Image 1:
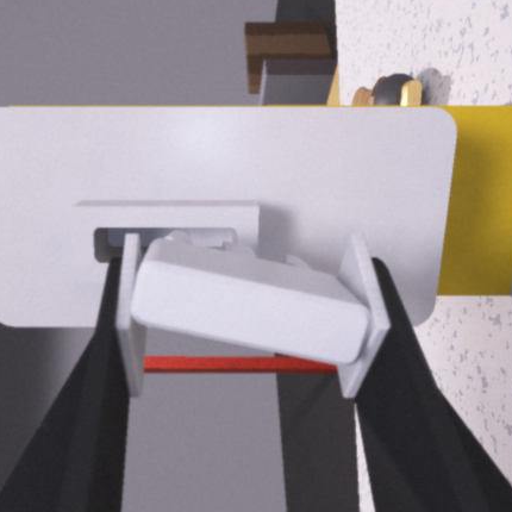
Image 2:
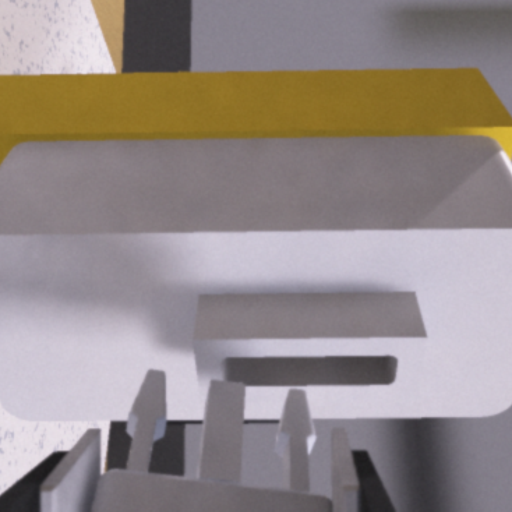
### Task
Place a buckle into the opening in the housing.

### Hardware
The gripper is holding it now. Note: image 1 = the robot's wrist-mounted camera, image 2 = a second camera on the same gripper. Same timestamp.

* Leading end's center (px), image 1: (233, 258)
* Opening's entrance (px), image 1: (165, 245)
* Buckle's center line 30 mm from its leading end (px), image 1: (246, 297)
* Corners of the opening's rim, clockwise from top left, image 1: (92, 227), (237, 227), (236, 263), (94, 263)
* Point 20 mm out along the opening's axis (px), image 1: (158, 266)
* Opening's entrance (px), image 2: (309, 371)
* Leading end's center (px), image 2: (225, 391)
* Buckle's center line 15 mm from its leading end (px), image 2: (218, 471)
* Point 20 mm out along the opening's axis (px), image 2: (314, 471)
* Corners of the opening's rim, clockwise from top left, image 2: (220, 357), (398, 355), (394, 385), (223, 387)
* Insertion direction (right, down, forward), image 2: [0.00, -0.55, 0.84]
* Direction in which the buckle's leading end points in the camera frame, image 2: [0.01, -0.56, 0.83]
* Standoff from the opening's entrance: 5.7 mm
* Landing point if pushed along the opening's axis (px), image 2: (227, 366)
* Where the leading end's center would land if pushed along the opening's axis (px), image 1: (231, 253)
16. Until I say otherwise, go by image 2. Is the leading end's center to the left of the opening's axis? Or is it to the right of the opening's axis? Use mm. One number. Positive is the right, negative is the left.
-15.4
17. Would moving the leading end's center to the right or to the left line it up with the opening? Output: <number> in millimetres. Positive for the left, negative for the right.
-15.4
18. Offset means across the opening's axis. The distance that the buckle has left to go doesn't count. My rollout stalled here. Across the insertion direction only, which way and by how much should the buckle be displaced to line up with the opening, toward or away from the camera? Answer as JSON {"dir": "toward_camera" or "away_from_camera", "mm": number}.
{"dir": "away_from_camera", "mm": 1.3}
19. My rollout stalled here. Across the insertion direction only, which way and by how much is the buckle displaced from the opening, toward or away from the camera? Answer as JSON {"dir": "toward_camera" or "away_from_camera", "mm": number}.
{"dir": "toward_camera", "mm": 1.3}
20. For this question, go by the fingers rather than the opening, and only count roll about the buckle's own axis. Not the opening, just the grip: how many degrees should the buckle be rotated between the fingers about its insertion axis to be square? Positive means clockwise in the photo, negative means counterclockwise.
-12°
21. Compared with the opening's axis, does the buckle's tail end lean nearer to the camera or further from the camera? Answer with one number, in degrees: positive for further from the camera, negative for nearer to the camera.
+1
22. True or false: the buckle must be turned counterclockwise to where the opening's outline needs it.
True
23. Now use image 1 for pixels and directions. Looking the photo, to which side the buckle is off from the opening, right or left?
Right
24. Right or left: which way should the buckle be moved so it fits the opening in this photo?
left
